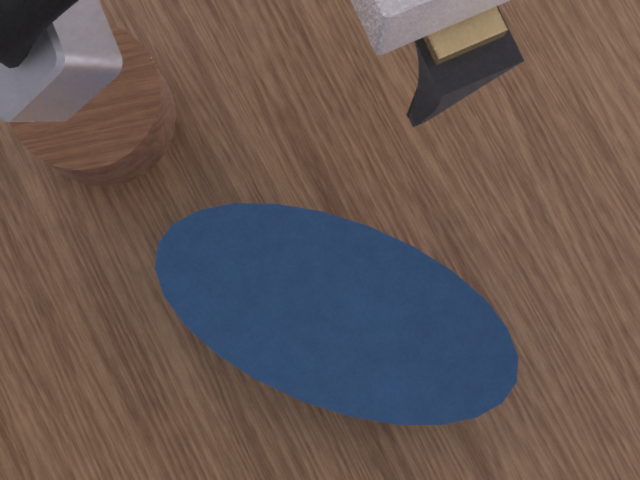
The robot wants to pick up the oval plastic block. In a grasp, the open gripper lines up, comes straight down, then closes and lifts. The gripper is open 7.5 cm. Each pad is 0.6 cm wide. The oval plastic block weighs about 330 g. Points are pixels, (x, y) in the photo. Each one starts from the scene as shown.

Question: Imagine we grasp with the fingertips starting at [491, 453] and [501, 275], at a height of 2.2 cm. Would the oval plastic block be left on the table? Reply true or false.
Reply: true

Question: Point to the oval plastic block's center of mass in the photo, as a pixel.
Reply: [334, 313]

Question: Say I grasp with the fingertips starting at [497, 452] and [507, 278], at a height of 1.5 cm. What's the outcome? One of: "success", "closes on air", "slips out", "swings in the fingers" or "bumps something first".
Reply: slips out
